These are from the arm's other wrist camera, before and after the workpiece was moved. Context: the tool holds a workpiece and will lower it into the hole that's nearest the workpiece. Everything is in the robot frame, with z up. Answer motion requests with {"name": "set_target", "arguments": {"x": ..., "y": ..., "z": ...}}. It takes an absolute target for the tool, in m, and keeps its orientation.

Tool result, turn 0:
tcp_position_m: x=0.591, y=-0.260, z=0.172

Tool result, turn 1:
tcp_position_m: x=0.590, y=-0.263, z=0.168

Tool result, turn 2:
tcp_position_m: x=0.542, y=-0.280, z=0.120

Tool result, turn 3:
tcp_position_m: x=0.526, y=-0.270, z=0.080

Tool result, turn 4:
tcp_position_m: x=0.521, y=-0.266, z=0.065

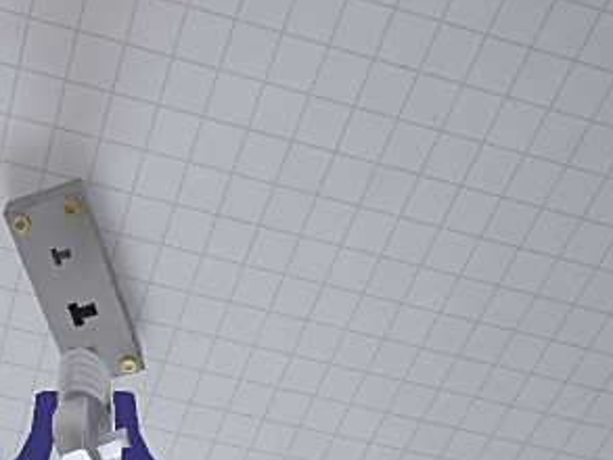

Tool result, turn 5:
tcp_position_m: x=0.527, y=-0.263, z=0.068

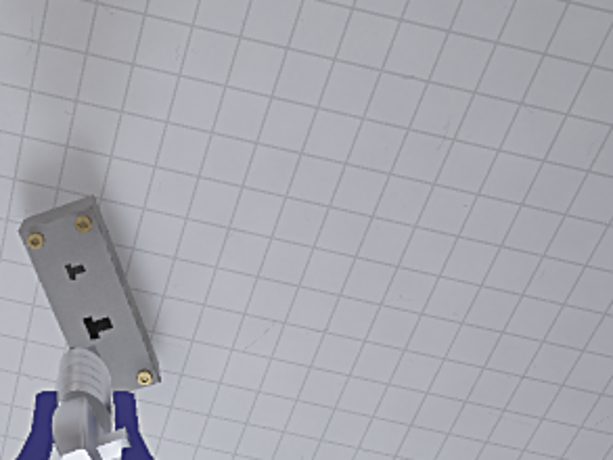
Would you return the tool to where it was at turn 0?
{"name": "set_target", "arguments": {"x": 0.591, "y": -0.260, "z": 0.172}}
